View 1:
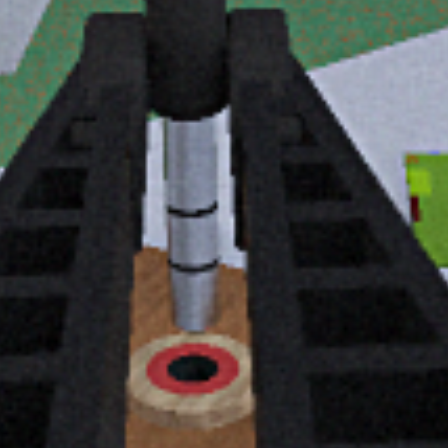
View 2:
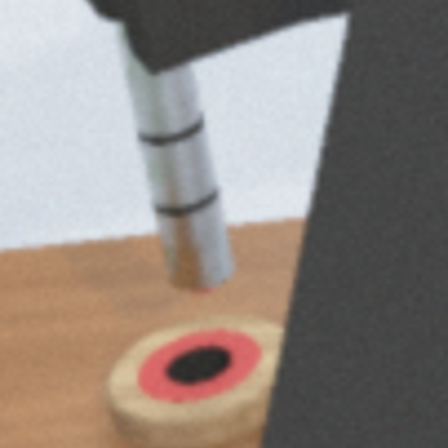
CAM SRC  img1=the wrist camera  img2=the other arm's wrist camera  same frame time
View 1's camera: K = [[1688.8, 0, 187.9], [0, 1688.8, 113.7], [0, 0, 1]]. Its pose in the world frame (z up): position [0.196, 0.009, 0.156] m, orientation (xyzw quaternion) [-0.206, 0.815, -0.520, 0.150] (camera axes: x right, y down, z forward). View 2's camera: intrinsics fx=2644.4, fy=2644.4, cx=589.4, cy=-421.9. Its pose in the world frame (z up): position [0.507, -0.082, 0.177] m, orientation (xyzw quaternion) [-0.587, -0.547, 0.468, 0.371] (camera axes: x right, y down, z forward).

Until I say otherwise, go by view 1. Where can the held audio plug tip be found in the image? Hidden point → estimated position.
(195, 323)
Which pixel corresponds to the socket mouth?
(192, 368)
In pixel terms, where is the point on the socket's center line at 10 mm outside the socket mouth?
(190, 301)
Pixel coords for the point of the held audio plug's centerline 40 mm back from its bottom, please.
(185, 23)
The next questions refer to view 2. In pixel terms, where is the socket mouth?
(199, 365)
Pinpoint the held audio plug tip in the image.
(203, 281)
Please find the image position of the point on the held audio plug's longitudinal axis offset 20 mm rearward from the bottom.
(164, 95)
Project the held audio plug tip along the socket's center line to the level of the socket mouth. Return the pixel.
(219, 353)
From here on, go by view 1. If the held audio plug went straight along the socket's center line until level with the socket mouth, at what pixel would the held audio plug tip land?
(197, 378)
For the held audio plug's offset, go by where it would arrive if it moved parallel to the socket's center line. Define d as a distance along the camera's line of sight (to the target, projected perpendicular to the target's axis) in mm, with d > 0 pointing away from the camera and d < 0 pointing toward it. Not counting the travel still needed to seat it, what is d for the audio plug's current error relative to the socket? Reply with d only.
-2.2
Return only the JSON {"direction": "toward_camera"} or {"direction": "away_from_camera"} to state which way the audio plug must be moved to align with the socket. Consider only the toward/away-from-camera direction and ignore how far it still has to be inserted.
{"direction": "away_from_camera"}
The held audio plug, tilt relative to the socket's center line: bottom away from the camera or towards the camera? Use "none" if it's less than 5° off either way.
none
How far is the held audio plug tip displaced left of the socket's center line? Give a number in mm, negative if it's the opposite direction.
-0.6
